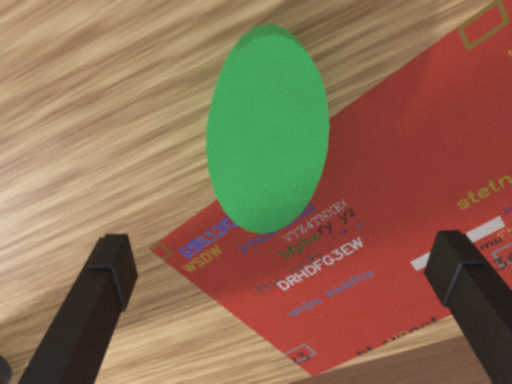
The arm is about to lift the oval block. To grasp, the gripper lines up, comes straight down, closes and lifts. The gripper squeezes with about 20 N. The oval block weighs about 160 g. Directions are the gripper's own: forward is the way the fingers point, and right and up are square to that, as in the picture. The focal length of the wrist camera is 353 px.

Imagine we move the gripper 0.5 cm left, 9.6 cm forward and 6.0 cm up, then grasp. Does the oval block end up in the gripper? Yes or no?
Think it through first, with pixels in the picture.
Open fingertips: [155, 17] and [362, 17]
Their height above the table: 1.0 cm
Way in: clear.
The fingers overlap it by 2.5 cm from their tips.
They only catch its edge, so the first finger pushes it aside.
Answer: No
